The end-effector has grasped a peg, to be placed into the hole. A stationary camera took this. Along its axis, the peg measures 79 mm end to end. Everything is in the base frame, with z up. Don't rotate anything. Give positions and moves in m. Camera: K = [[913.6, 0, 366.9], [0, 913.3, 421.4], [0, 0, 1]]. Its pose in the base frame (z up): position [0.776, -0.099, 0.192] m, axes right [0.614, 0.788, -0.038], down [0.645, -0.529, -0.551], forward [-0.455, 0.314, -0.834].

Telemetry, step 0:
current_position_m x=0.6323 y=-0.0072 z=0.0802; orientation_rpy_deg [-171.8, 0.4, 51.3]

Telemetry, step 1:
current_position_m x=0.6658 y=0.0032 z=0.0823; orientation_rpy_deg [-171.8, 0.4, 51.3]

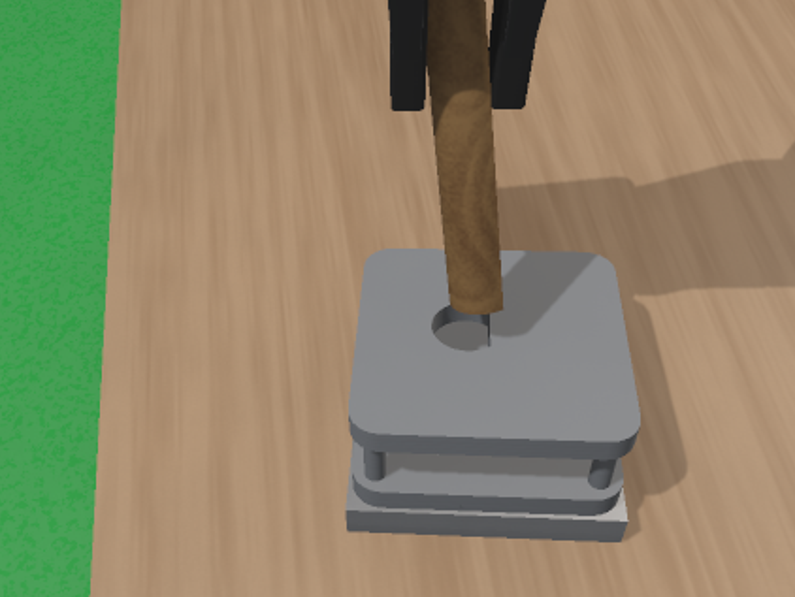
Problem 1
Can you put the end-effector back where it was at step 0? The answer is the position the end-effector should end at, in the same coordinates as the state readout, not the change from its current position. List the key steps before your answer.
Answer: Now at x=0.6658 y=0.0032 z=0.0823
Move by x=-0.0335 y=-0.0104 z=-0.0021
x: 0.6658 - 0.0335 = 0.6323
y: 0.0032 - 0.0104 = -0.0072
z: 0.0823 - 0.0021 = 0.0802
=> x=0.6323 y=-0.0072 z=0.0802
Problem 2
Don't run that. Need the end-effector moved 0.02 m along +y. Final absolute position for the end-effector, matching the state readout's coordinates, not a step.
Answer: x=0.6658 y=0.0232 z=0.0823
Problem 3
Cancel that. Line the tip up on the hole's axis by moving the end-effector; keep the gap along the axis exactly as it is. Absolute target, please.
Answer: x=0.6628 y=0.0022 z=0.0821
